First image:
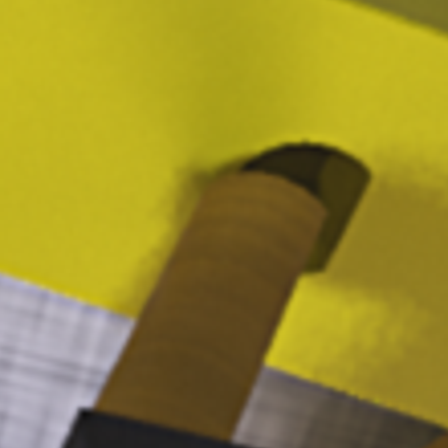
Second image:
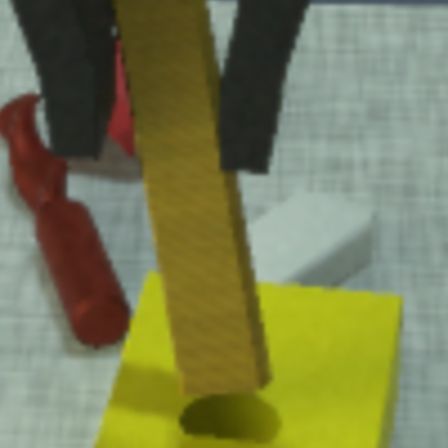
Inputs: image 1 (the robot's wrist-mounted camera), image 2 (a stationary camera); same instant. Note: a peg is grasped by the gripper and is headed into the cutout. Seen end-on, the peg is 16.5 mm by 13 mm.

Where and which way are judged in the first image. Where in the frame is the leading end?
x=266, y=232
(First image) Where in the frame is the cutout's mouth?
x=303, y=209
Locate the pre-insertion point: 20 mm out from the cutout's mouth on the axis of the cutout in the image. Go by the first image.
x=308, y=317
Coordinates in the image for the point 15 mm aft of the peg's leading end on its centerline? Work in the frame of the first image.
x=225, y=322
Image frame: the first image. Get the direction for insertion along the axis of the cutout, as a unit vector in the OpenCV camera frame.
[0.12, -0.44, 0.89]
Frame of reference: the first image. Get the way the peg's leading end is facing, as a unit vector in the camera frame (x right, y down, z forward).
[0.39, -0.52, 0.76]
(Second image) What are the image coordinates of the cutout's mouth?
x=230, y=421
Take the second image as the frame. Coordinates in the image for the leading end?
x=226, y=384
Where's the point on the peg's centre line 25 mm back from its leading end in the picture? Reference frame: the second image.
x=202, y=250
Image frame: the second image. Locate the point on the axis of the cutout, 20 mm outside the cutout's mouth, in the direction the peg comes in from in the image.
x=232, y=326
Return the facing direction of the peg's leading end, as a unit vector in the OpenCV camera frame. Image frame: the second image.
[0.19, 0.96, 0.20]
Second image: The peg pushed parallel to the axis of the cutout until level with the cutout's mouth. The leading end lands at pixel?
x=226, y=407
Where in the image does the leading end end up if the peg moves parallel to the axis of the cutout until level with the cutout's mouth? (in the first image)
x=265, y=207
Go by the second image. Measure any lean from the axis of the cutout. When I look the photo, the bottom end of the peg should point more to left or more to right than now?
left
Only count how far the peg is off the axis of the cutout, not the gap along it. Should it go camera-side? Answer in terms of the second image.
Yes.
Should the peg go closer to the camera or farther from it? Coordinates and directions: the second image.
Closer
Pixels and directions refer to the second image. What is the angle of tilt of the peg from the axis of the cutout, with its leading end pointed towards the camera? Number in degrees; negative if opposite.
15
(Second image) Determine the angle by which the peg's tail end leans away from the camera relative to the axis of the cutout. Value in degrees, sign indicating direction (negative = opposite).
15
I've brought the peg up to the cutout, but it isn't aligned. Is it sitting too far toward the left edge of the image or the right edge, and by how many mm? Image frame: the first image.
The left edge, 4.3 mm
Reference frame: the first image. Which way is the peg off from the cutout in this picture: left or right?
left
